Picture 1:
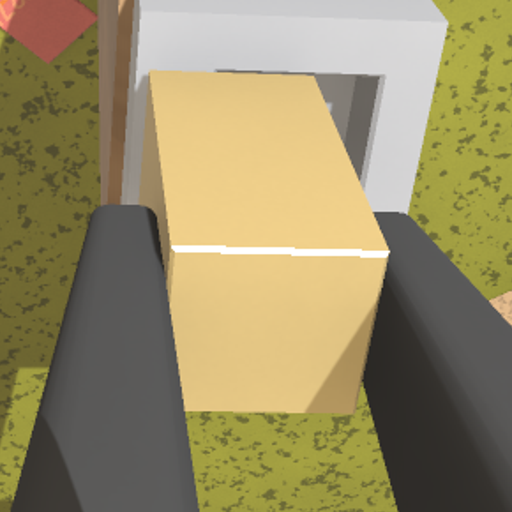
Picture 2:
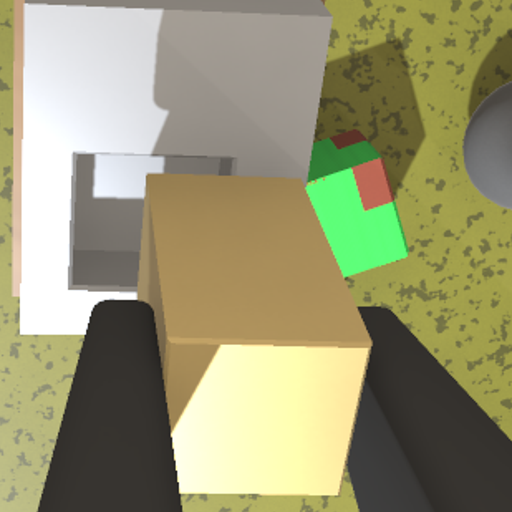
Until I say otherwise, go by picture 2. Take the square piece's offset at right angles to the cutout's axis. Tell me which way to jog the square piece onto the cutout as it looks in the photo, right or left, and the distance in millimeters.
Left, 9 millimeters
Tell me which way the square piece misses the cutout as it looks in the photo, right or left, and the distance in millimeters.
Right, 9 millimeters
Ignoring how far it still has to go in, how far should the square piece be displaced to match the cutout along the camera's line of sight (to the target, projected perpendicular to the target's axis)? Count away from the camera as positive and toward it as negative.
-3 mm
